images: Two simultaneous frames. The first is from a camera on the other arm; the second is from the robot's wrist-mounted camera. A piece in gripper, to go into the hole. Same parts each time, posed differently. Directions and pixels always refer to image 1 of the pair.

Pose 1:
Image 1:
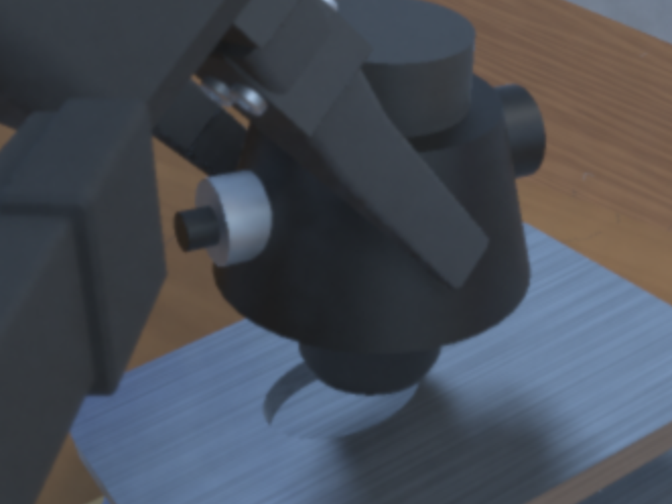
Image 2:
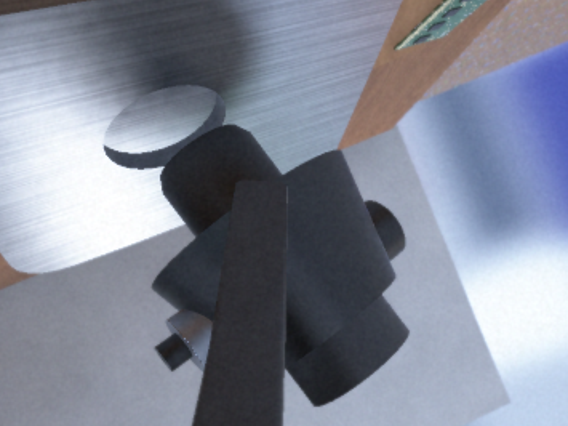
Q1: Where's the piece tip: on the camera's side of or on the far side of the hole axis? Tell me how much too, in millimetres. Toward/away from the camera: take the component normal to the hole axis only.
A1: 2.2 mm to the camera's side

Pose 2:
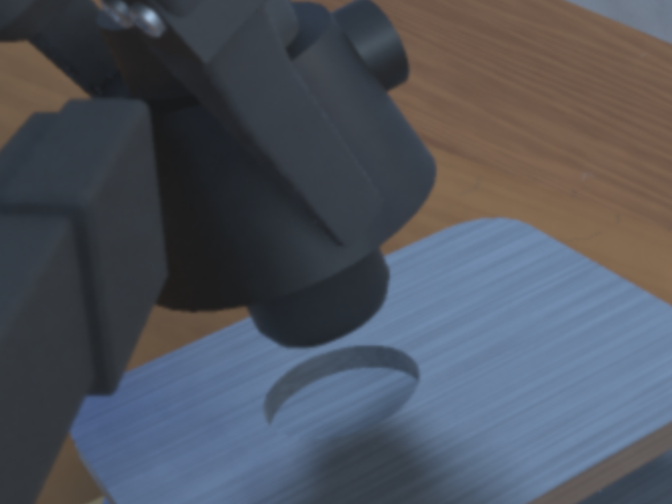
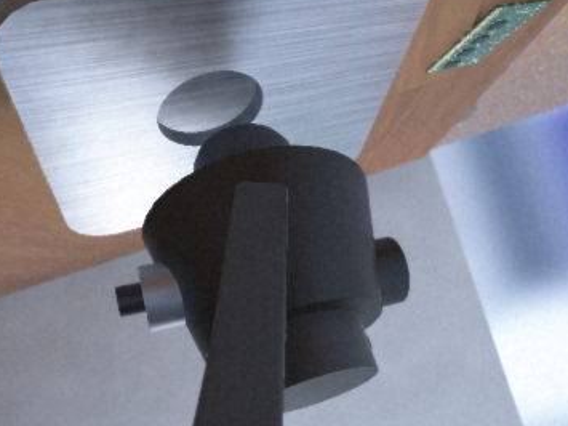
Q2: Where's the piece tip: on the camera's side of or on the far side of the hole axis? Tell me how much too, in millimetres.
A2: 2.1 mm to the far side

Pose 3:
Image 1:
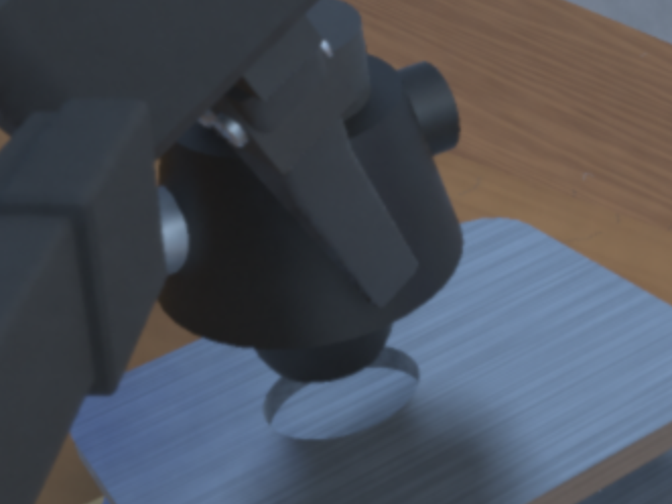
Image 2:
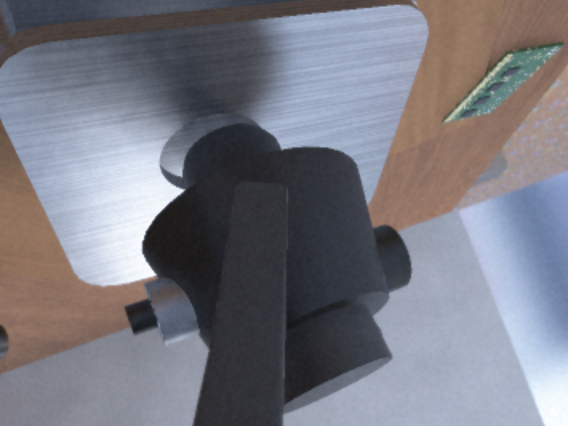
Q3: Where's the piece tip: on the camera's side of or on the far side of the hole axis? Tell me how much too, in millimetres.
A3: 7.3 mm to the far side
